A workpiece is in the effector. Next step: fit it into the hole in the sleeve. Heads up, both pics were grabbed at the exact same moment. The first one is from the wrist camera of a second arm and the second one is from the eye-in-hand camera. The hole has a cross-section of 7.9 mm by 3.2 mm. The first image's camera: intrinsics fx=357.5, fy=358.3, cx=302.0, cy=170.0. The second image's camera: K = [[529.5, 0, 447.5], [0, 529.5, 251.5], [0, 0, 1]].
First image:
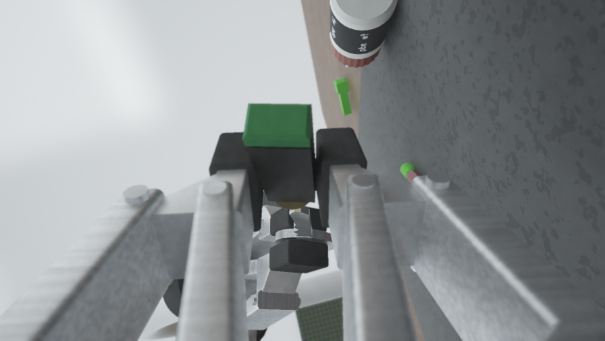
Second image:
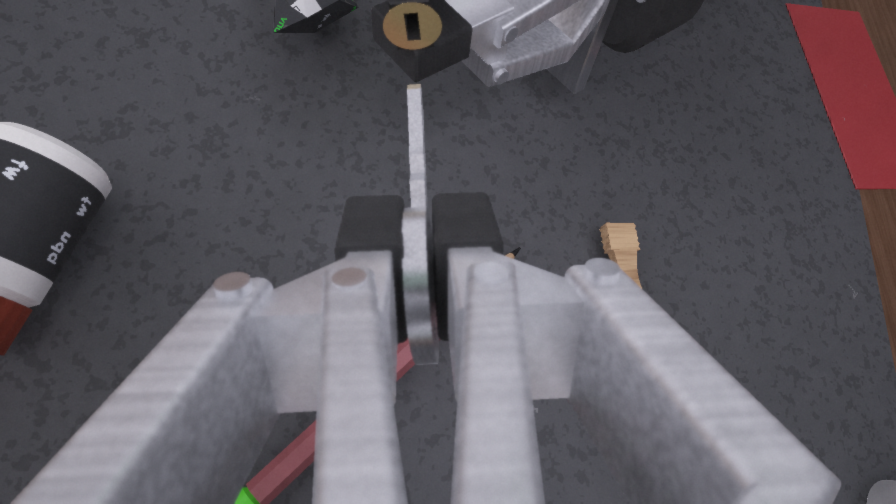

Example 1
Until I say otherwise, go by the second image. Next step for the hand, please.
It's lined up and straight, so guide it straight in.

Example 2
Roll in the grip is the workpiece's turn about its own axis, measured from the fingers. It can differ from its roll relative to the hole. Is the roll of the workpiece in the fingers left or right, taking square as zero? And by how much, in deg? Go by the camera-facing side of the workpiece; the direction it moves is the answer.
left, 5 deg
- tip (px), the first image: (297, 208)
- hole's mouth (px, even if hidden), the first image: (292, 188)
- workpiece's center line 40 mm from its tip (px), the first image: (304, 238)
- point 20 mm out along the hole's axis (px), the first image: (297, 210)
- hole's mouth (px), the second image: (412, 27)
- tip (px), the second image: (414, 88)
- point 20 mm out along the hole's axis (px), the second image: (415, 95)
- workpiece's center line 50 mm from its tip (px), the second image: (423, 309)
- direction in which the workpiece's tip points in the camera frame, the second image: [-0.06, -0.91, 0.41]
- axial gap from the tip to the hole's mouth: 17.8 mm
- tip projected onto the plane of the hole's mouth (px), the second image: (412, 27)
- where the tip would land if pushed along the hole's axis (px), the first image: (293, 188)
